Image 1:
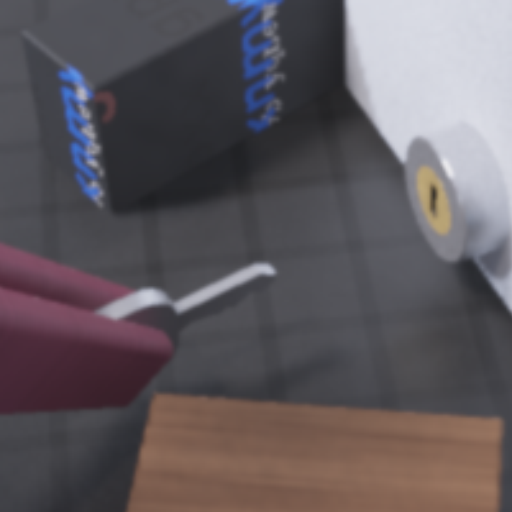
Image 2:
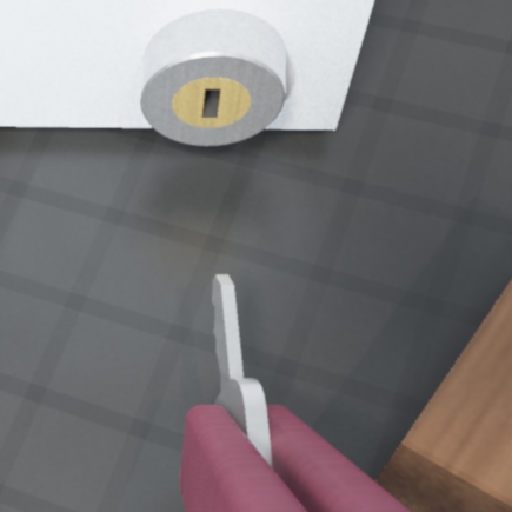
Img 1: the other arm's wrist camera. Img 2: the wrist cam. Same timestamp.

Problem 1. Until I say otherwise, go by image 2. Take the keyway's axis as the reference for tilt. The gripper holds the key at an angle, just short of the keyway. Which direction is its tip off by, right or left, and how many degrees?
Left, 7 degrees
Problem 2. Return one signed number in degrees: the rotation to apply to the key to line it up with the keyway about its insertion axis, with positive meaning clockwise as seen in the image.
-9
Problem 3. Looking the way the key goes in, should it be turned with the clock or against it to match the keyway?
Against it
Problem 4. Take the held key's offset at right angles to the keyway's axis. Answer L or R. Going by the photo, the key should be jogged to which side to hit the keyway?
L
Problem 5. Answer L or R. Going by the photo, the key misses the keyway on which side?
R
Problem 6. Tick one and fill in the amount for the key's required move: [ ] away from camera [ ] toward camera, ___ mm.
Toward camera, 1.8 mm
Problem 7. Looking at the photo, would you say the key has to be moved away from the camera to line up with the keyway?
No
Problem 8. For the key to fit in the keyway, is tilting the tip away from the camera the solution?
Yes
